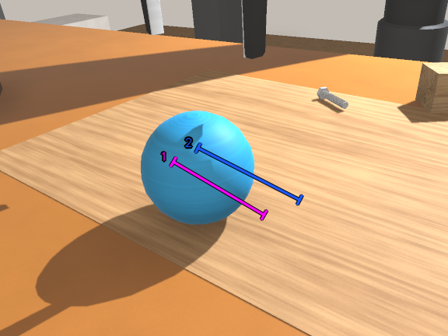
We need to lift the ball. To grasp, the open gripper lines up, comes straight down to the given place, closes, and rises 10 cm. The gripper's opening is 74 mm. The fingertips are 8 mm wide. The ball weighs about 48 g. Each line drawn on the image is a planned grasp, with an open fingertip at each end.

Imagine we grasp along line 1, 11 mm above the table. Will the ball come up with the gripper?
Yes.
